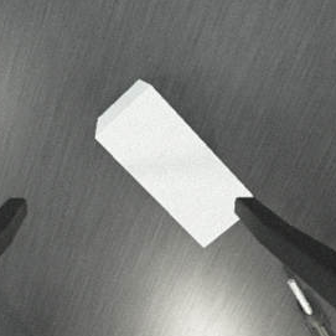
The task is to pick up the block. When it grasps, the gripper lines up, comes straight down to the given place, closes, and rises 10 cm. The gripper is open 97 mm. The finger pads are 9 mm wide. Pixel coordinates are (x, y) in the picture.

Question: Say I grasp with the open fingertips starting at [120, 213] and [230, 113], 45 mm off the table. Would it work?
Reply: Yes.
